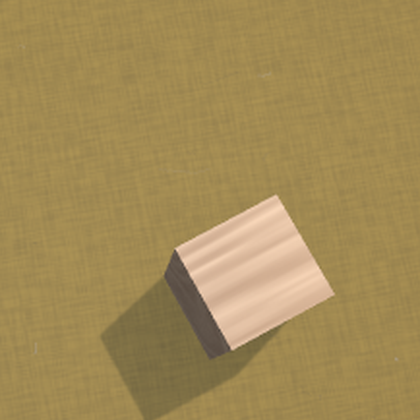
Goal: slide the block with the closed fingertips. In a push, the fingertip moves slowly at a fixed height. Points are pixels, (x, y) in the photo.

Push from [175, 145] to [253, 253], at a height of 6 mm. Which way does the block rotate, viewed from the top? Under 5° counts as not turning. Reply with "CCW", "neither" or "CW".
CW
